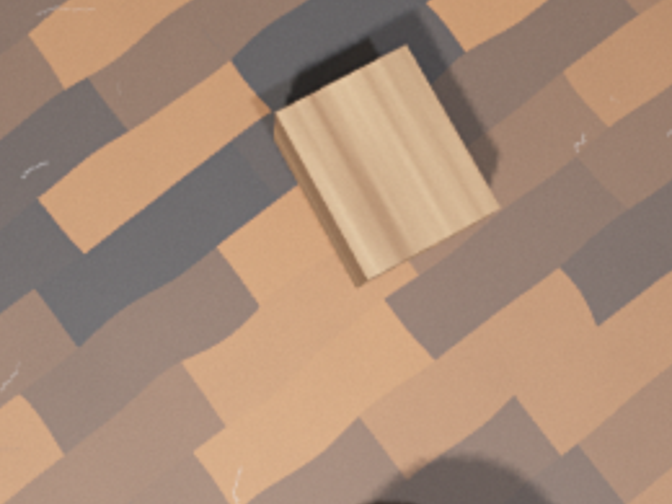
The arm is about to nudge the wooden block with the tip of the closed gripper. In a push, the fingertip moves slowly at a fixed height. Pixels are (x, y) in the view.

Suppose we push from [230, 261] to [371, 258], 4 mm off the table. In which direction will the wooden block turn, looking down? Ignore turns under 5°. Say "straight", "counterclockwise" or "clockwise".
counterclockwise
